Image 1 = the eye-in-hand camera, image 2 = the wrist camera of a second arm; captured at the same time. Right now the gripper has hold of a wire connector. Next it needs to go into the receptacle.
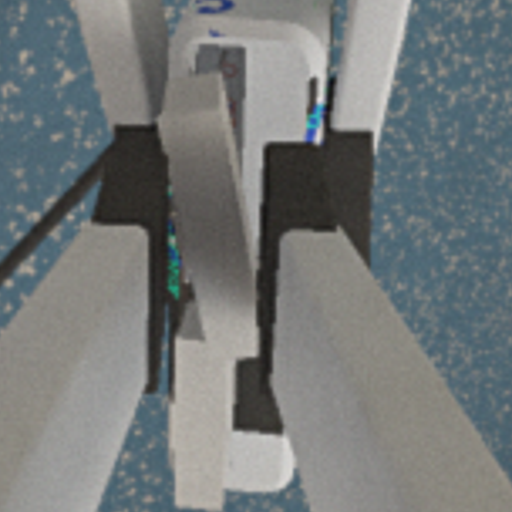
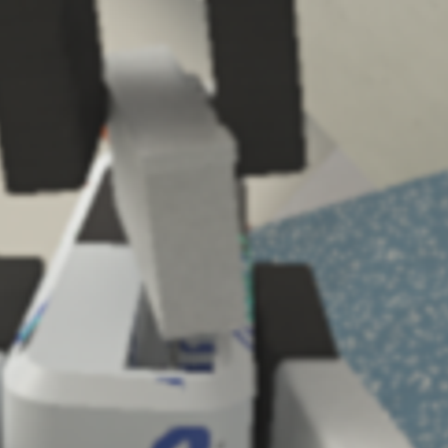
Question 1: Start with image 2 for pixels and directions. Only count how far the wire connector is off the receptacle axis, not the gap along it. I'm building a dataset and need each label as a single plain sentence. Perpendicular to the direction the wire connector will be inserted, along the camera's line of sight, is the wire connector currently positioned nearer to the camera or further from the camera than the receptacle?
It is positioned further from the camera.
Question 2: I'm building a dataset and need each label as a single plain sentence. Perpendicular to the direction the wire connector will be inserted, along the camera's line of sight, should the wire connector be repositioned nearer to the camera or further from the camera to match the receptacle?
It should be repositioned nearer to the camera.
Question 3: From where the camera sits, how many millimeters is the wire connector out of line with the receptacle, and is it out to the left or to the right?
0.6 mm, to the left
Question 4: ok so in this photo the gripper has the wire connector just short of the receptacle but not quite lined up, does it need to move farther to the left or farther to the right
farther to the right
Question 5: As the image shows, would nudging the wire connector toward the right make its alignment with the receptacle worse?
No
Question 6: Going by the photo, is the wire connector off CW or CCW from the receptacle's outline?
It's off 12° CCW.
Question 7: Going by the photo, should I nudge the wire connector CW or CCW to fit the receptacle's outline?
Nudge it 12° CW.
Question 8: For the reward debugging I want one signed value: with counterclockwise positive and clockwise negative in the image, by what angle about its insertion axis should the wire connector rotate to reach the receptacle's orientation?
-12°
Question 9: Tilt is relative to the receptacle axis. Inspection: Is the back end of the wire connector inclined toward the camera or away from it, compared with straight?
The back end is inclined 6° toward the camera.
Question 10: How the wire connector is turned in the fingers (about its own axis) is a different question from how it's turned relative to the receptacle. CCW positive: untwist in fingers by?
-12°
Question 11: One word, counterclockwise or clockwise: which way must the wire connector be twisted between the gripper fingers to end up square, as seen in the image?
clockwise
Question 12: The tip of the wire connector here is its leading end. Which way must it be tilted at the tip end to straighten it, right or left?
left
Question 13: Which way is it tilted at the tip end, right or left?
right
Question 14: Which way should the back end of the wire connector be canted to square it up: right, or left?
It should be canted right.
